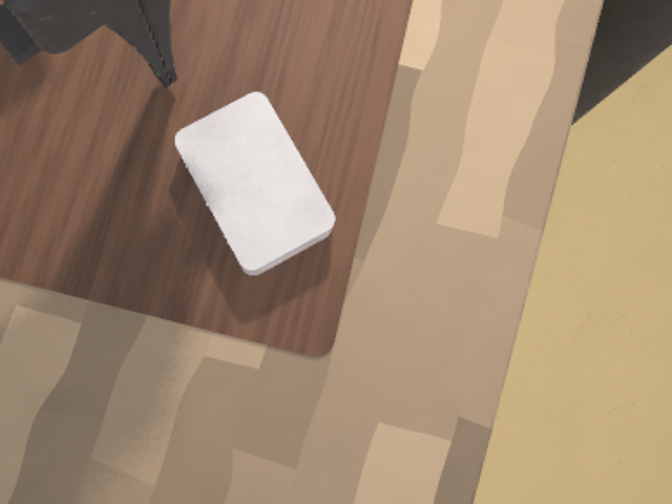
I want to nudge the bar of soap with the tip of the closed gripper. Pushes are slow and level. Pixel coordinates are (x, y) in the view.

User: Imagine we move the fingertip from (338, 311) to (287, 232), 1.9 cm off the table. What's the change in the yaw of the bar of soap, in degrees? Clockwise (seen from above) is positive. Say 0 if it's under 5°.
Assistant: 0
